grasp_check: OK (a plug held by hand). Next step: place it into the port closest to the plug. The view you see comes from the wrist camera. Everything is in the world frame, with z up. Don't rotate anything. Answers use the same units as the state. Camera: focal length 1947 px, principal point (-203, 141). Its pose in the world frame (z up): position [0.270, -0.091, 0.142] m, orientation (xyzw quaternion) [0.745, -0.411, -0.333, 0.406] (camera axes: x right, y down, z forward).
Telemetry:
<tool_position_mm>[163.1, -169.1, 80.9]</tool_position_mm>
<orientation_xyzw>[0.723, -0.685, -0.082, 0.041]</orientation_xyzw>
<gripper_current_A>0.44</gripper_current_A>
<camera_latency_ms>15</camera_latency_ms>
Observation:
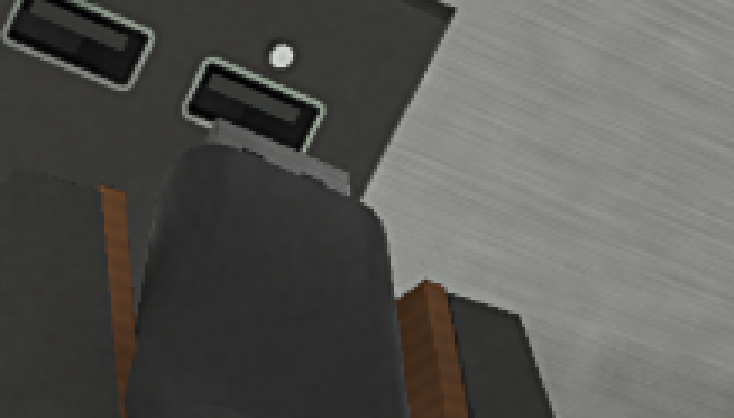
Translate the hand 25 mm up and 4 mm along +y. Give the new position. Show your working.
Now at [163.1, -169.1, 80.9]
Move by [0.0, 4.0, 25.0]
x: 163.1 + 0.0 = 163.1
y: -169.1 + 4.0 = -165.1
z: 80.9 + 25.0 = 105.9
So: [163.1, -165.1, 105.9]
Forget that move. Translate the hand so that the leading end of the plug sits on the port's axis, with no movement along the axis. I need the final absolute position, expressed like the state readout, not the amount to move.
[165.1, -170.8, 78.4]
